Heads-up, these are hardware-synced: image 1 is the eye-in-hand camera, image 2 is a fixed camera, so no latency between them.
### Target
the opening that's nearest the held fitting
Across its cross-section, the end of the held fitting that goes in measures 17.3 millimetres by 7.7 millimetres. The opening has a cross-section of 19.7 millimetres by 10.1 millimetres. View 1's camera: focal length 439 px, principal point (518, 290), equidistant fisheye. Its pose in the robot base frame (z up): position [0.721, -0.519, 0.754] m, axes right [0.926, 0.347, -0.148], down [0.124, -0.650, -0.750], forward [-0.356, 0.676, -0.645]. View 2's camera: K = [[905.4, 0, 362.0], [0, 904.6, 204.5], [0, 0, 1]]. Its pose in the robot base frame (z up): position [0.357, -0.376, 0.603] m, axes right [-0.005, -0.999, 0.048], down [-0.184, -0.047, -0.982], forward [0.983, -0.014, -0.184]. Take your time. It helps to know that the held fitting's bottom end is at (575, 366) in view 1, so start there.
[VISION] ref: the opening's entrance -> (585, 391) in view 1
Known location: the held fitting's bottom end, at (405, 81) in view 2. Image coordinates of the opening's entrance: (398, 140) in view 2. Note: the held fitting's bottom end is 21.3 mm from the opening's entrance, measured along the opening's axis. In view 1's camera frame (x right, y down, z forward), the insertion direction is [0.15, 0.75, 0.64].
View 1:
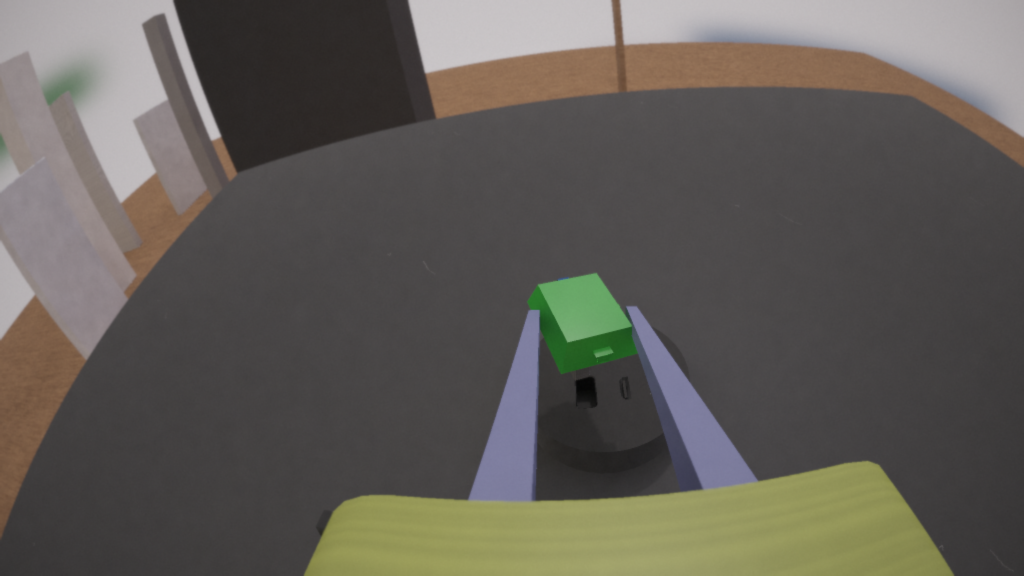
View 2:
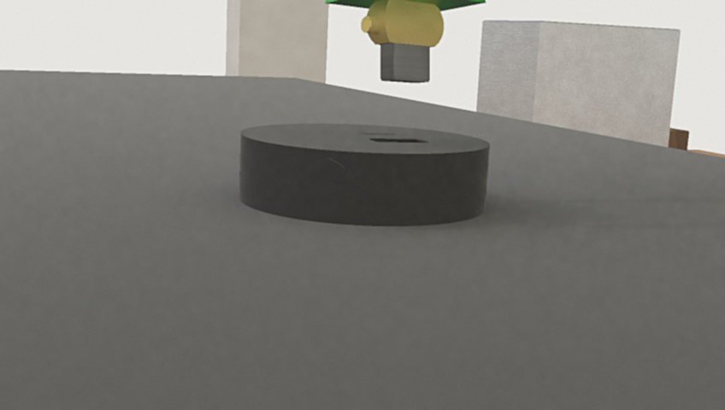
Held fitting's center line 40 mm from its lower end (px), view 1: (583, 305)
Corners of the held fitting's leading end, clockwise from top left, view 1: (562, 355), (575, 352), (588, 376), (574, 380)
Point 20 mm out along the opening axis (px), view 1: (584, 367)
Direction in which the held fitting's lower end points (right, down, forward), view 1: [0.00, 0.76, 0.65]
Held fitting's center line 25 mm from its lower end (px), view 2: (405, 9)
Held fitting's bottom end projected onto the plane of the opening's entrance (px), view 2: (401, 142)
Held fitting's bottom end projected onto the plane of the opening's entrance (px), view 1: (577, 391)

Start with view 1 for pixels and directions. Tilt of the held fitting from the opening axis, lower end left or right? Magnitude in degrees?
Left, 8°

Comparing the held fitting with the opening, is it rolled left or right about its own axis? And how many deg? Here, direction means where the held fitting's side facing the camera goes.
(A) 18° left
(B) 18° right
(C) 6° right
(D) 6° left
B

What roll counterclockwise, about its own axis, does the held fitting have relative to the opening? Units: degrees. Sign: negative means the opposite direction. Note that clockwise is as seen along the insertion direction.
18

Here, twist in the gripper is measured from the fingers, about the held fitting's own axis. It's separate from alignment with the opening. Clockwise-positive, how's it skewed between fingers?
-19°

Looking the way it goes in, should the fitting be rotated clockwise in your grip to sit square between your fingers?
Yes

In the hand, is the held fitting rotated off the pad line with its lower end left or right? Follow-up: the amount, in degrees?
Left, 4°

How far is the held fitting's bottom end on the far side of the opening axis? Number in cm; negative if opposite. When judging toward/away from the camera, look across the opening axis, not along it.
0.05

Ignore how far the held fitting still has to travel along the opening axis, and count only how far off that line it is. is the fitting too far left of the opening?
yes

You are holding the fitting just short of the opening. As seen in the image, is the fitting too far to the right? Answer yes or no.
No

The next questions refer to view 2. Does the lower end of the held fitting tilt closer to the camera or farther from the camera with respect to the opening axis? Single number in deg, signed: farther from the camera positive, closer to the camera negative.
-8

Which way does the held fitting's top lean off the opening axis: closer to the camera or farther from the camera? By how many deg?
Farther, 8°
